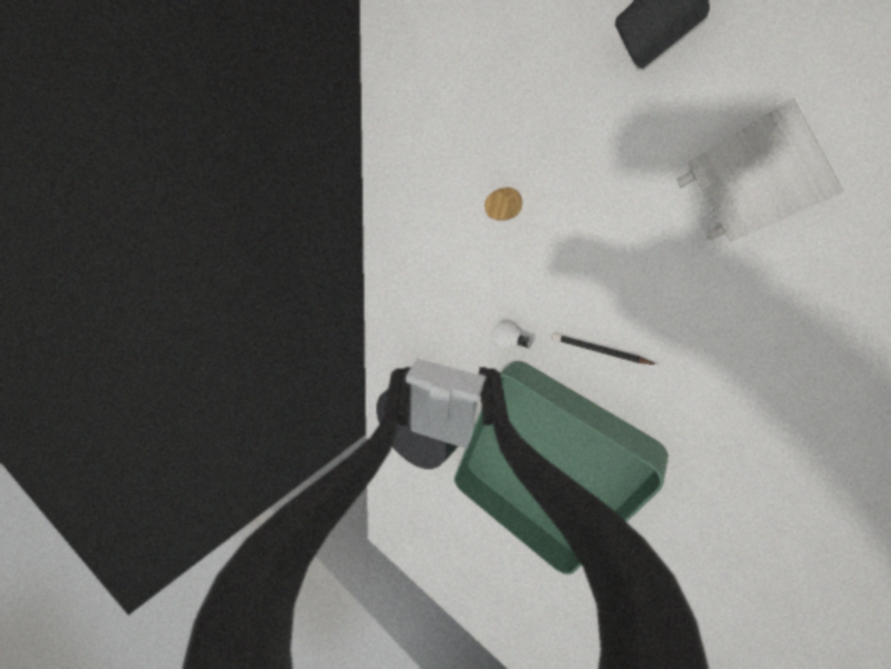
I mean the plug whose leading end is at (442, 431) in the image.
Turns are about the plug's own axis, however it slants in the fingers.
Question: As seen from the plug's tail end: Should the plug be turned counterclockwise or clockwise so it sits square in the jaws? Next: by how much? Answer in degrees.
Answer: 18.3° counterclockwise

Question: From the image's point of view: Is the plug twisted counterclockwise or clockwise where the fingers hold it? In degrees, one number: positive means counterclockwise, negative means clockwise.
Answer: -18.3
